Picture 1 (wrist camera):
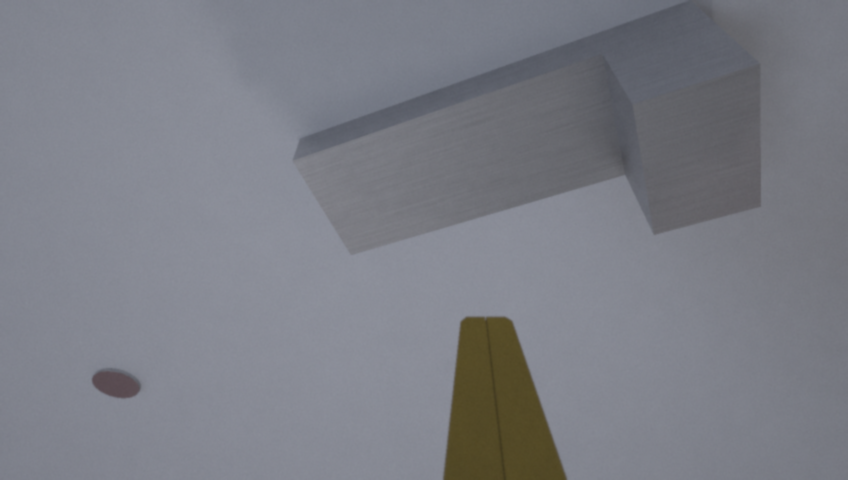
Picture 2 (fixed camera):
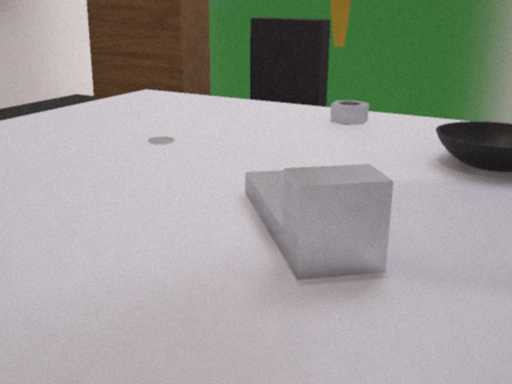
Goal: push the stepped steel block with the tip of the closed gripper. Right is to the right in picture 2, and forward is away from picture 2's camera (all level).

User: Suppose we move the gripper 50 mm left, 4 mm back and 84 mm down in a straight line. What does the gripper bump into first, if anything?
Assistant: Nothing
